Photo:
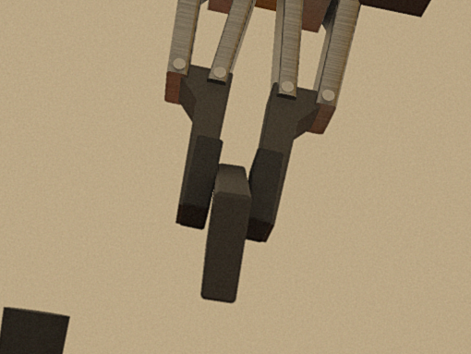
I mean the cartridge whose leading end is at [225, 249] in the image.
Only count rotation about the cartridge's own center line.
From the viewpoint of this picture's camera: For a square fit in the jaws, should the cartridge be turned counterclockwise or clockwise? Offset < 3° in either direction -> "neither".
clockwise
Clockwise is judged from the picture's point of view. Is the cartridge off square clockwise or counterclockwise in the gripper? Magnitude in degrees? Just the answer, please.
4° counterclockwise
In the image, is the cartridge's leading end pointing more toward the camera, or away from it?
toward
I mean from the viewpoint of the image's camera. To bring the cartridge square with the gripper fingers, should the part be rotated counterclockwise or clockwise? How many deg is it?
4° clockwise
